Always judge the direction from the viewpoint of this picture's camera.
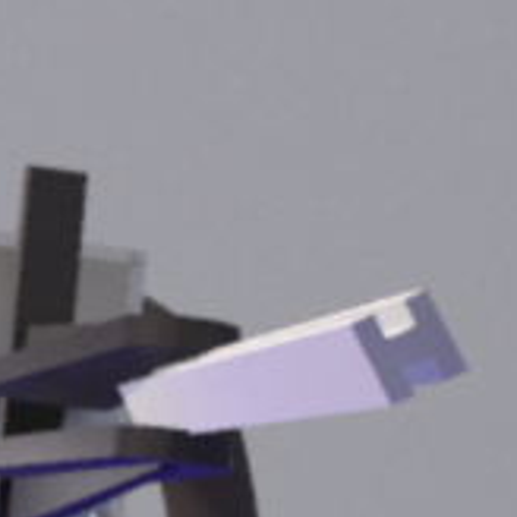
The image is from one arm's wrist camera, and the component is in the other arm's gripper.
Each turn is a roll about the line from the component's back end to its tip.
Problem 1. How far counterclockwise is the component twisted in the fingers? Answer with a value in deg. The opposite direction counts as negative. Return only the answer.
+31.4
